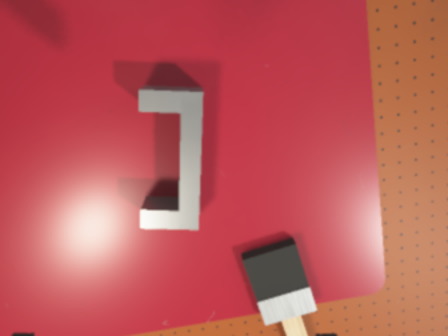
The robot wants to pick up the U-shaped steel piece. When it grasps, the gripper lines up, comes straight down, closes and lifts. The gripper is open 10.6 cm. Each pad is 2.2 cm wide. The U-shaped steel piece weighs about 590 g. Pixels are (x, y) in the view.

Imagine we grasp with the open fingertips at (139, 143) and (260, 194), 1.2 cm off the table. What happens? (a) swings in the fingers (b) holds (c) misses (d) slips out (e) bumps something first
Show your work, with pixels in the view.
Way in: clear.
The fingers overlap it by 1.7 cm from their tips.
Width at the pads: 2.3 cm
Once gripped, the pads press on it head-on.
Weight: about 590 g
Center of mass: (180, 158), 1.0 cm horizontally from the middle of where it's gripped
The pads can hold that.
Answer: b
